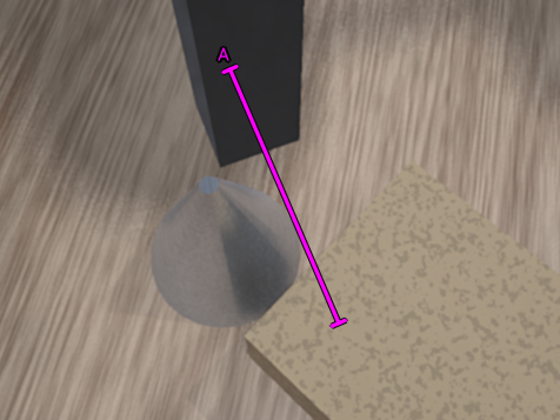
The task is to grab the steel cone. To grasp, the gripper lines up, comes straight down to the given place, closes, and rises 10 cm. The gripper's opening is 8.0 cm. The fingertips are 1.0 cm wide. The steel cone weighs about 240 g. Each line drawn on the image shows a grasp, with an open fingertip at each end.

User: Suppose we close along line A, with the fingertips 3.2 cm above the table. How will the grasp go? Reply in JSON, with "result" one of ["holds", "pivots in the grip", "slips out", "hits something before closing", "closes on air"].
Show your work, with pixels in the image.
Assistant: Open fingertips: (230, 69) and (338, 323)
Way in: clear.
Between the pads: nothing. They close 0.4 cm to the side of it.
Answer: {"result": "closes on air"}
